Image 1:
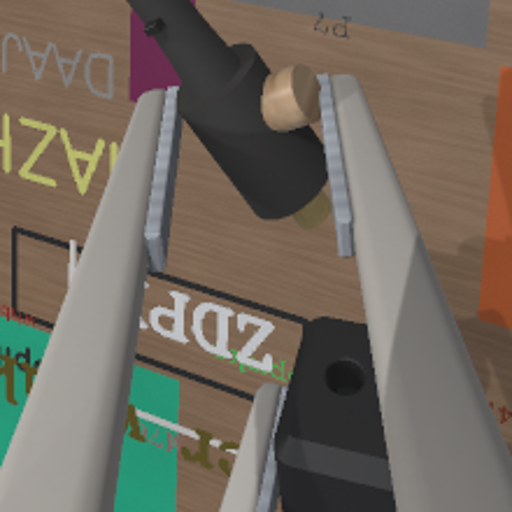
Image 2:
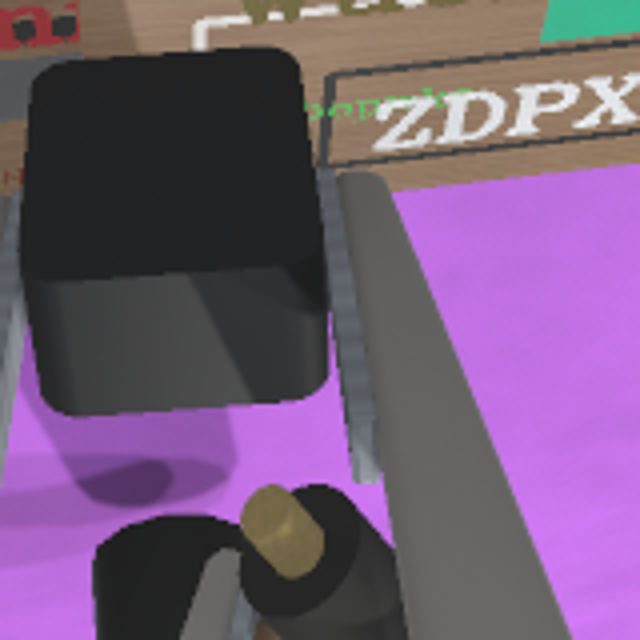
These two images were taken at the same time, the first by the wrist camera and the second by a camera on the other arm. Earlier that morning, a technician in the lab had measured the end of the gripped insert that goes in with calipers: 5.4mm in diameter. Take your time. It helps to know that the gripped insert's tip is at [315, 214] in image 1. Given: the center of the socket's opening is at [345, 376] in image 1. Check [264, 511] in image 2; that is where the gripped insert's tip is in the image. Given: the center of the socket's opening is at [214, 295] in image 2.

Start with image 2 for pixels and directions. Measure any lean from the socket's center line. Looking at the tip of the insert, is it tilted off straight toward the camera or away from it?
Away

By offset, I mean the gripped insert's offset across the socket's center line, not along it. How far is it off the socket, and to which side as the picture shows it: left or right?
2.7 mm to the right

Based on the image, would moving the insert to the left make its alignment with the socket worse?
No

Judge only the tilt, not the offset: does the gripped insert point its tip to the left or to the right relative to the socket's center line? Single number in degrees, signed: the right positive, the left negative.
-28

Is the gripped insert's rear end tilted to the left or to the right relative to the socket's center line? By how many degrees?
28 degrees right

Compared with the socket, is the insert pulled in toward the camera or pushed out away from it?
Pushed out

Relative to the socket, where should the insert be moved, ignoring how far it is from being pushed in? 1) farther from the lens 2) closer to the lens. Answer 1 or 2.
2
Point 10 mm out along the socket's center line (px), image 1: [340, 327]
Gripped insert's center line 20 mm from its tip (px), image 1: [236, 105]
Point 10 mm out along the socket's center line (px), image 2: [222, 381]
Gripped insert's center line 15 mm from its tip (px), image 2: [347, 603]
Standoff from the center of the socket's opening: 29.0 mm
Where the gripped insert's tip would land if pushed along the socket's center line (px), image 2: [246, 276]
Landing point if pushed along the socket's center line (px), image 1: [329, 362]

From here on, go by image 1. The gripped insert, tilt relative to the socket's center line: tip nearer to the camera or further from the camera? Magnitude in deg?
7 degrees nearer

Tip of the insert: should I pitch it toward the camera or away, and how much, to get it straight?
Away, 7°
